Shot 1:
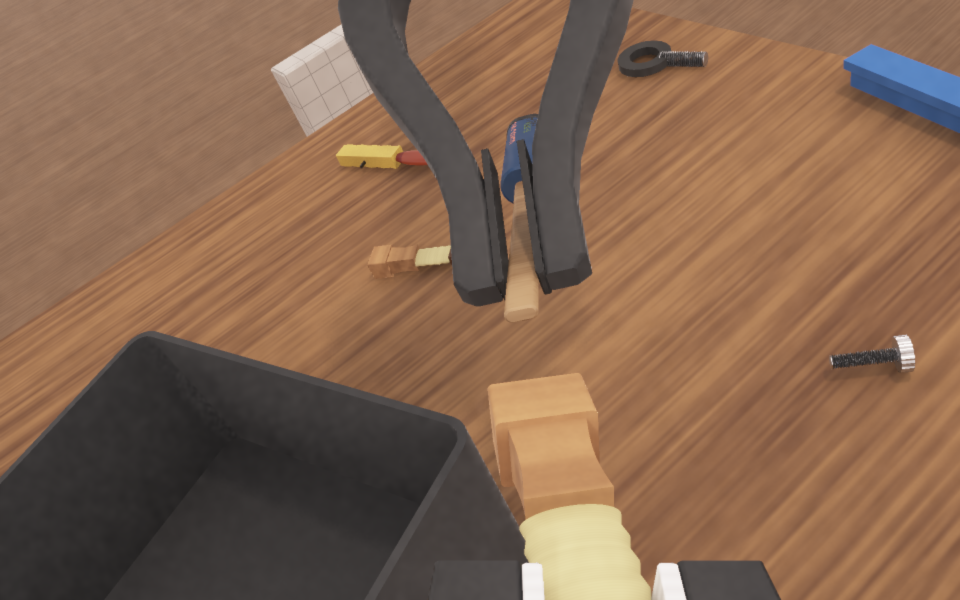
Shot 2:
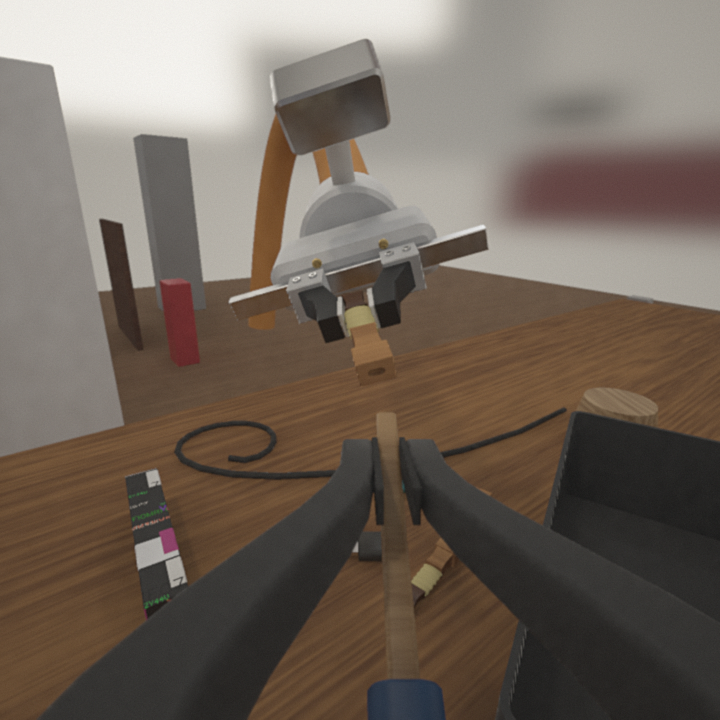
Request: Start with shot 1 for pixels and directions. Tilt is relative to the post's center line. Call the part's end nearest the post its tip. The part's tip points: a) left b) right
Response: a

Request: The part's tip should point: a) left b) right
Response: b

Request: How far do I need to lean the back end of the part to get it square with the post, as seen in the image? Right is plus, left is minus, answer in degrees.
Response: -9°

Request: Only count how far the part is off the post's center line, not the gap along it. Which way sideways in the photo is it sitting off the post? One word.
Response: right

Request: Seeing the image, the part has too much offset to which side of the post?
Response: The right

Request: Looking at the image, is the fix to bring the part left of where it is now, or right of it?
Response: The fix is to bring it left.

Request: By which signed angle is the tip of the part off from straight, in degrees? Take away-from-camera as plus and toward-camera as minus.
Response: +2°

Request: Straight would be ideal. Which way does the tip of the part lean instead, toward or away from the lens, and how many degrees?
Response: Away from the lens, 2°

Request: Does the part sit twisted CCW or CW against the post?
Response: It sits twisted 10° CW.

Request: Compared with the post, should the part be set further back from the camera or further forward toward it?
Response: Further forward

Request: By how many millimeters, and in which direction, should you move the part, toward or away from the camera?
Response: 2 mm toward the camera

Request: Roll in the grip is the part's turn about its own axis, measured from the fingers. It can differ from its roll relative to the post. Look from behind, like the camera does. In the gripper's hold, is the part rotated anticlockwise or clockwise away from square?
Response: It's rotated anticlockwise by 5 degrees.

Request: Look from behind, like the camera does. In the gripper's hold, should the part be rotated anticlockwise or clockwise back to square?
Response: It should be rotated clockwise by 5 degrees.

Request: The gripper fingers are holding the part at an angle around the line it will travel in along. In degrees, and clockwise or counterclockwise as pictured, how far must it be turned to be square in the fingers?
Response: 5 degrees, clockwise
